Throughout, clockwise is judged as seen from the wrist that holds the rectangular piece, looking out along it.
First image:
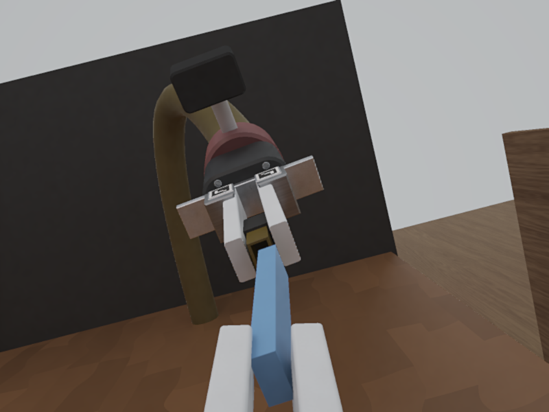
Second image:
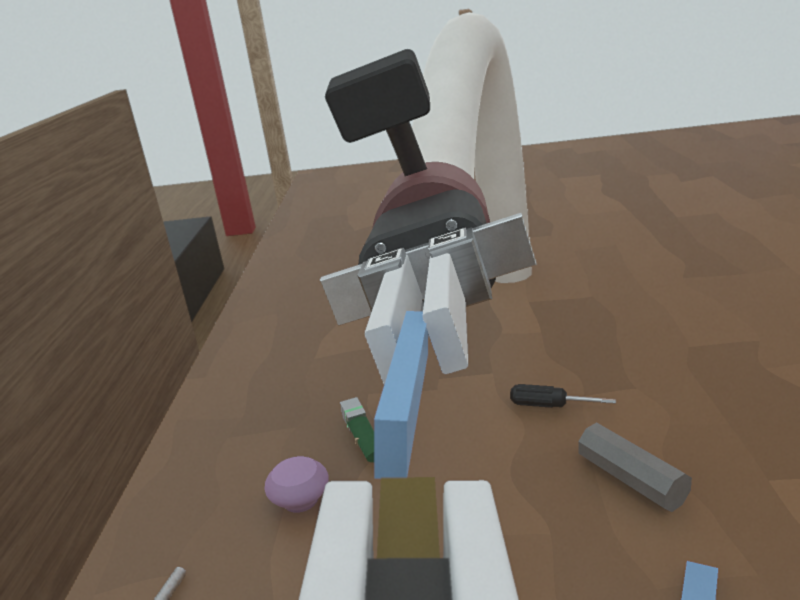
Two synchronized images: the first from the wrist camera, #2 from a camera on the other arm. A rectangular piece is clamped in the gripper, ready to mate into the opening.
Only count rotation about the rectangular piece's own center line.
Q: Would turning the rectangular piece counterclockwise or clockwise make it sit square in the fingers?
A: clockwise
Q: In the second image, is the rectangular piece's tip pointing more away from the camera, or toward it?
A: toward
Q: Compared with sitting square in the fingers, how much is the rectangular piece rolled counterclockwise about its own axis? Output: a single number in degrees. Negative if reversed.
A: +20
